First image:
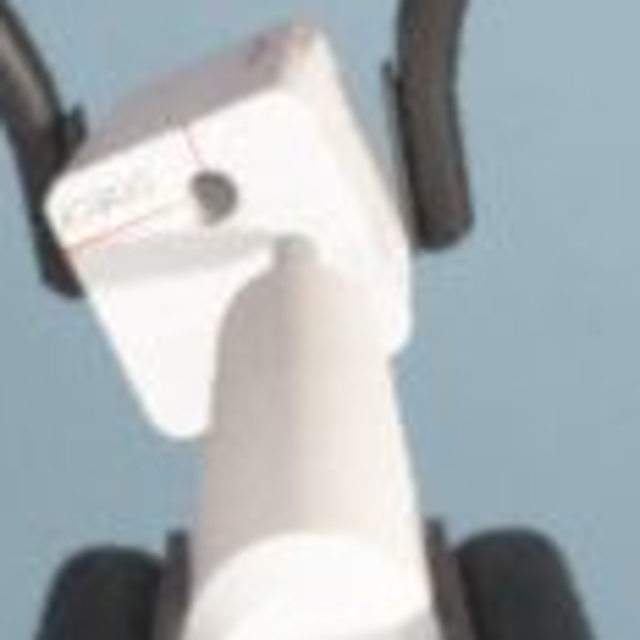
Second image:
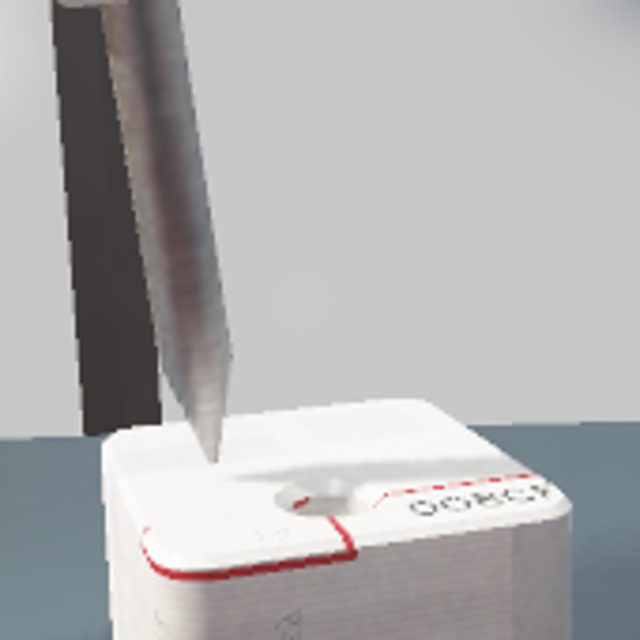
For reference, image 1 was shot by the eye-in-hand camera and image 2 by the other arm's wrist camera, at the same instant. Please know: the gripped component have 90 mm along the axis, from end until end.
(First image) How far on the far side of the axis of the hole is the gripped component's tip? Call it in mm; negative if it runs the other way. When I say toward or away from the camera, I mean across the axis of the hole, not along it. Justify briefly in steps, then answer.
The first image: tip at [293, 237], hole at [207, 200]
The second image: tip at [213, 462], hole at [329, 497]
Let g be the gap along the axis, d the offset away from the first image's camera, and s the offset to the right in the first image
s ≈ 9.2 mm
In the first image it looks 0.4 mm out along the axis: 0.34 g + 0.94 d - 0.07 s = 0.4
In the second image it looks 2.7 mm out along the axis: 0.94 g + 0.31 d + 0.14 s = 2.7
Solving: g = 1.3 mm, d = 0.6 mm
Answer: 0.6

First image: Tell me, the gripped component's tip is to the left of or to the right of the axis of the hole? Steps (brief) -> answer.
Tip at [293, 237], hole at [207, 200]
Gap along the axis ≈ 1.3 mm
Pushed straight in, it lands at [294, 233]
Its miss has a component of 92.8 px to the right
Scale that way ≈ 10.05 px/mm
Offset = 92.8 / 10.05 = 9.2 mm
Answer: Right

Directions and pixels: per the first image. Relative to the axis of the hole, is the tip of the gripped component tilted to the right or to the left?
Left

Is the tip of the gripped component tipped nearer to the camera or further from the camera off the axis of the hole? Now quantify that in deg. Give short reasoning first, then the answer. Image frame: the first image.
Tip at [293, 237]
50 mm back along its center line: [301, 408]
If it were straight, that would be at [242, 471]
The difference has a component of 74.7 px nearer to the camera
At about 12.87 px/mm, that's 74.7 / 12.87 = 5.8 mm
Its back end leans asin(5.8 / 50) = 7° that way, so its tip points further from the camera
Answer: Further, 7°
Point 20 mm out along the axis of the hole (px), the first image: [180, 272]
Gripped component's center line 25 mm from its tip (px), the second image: [157, 113]
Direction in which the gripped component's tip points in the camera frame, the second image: [0.13, 0.95, 0.27]
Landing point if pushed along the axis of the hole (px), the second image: [213, 479]

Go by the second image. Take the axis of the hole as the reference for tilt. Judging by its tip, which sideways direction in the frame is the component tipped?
Right
